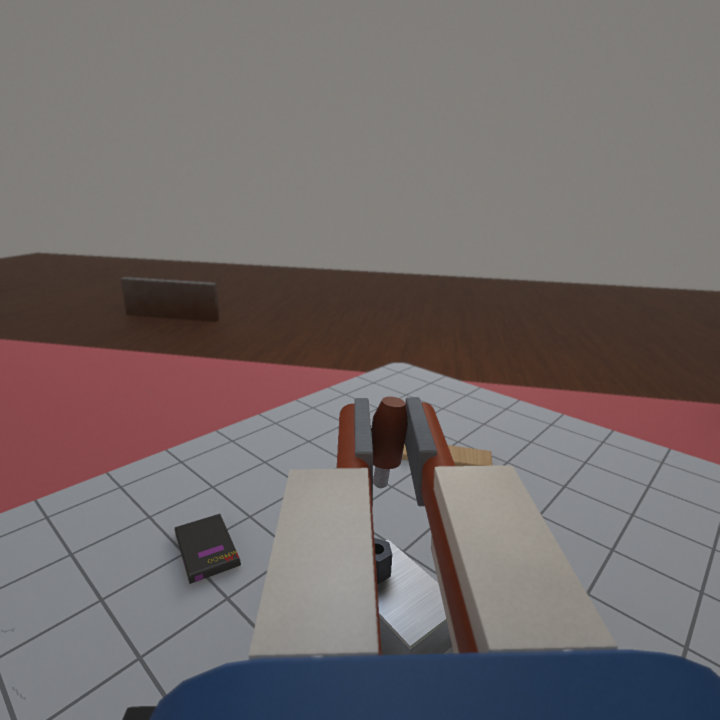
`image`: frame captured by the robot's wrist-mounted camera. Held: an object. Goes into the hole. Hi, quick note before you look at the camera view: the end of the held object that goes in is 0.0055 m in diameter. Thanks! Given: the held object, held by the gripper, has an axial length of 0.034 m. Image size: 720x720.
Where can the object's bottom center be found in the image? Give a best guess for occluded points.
[379, 485]
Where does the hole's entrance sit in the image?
[376, 549]
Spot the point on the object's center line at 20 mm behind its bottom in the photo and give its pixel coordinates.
[387, 437]
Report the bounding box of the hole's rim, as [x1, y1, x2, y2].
[369, 543, 384, 554]
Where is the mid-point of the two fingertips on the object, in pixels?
[386, 421]
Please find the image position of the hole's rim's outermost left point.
[369, 548]
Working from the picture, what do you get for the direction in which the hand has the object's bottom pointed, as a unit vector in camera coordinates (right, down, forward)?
[-0.12, 0.93, 0.35]
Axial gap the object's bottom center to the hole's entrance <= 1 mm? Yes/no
no
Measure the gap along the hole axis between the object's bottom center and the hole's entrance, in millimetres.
29.4
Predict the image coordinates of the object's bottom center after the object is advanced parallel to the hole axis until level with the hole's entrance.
[376, 549]
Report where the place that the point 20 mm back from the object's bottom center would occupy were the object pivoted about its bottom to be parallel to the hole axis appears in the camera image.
[382, 436]
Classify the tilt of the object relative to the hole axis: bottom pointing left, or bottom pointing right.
left
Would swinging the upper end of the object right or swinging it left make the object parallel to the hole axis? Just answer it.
left
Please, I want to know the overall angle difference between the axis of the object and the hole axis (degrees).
5
